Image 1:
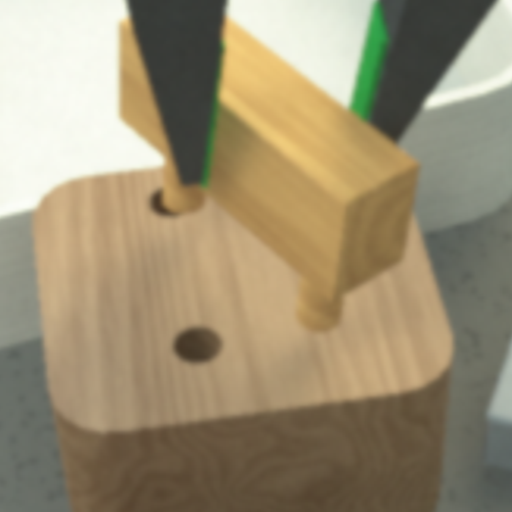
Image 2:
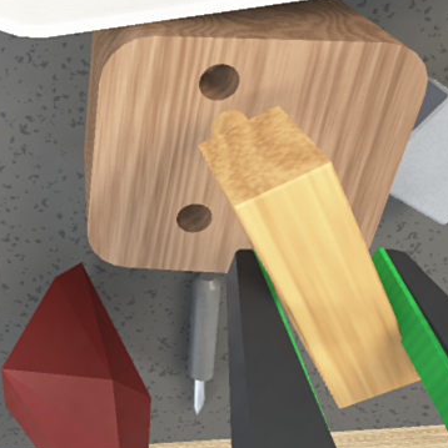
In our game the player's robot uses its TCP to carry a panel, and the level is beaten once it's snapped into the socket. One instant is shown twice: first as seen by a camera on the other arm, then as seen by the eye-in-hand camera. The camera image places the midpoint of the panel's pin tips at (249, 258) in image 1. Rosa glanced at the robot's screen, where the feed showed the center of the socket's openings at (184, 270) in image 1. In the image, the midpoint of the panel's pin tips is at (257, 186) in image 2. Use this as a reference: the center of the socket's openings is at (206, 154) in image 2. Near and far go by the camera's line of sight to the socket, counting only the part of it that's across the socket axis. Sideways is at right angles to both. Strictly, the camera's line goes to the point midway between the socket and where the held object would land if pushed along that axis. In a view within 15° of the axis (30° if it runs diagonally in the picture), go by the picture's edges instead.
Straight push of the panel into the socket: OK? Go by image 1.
No. Tilt the panel's tail end 5 degrees to the left, pivoting on its leading end. Roll it 32 degrees clockwise, as seen from its tail end. Shift the panel 11 mm to the left and 3 mm away from the viewer. Then slide it straight in.
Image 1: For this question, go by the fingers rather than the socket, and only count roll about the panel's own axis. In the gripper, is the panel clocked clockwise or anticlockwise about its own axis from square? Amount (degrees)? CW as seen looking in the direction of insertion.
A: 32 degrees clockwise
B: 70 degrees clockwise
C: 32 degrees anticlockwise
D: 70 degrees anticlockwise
C
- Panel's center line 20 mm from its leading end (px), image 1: (256, 170)
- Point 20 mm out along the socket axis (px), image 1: (177, 185)
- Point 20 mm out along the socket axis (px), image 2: (225, 203)
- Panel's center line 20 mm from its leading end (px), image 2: (295, 241)
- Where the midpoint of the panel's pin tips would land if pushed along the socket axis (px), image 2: (251, 173)
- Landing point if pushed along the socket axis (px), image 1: (250, 280)
